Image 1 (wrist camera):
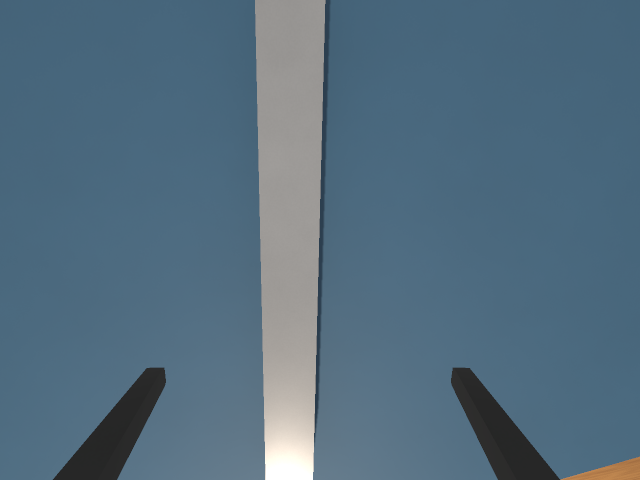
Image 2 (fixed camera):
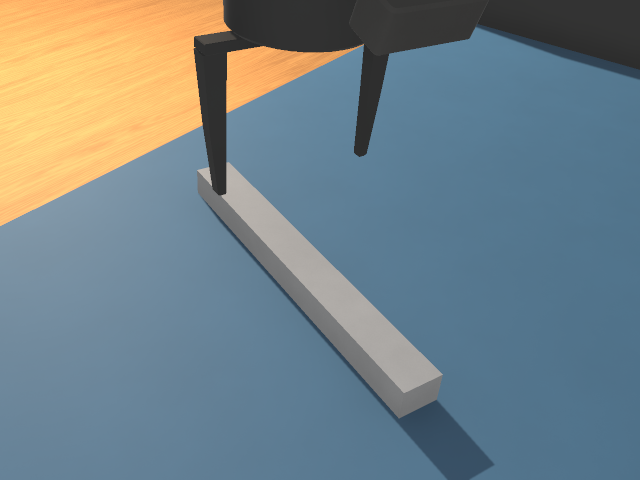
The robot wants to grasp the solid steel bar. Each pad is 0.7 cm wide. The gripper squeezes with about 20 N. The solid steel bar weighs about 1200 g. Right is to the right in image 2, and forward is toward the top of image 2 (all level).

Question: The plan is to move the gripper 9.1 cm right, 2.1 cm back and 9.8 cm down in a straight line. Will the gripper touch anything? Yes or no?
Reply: Yes
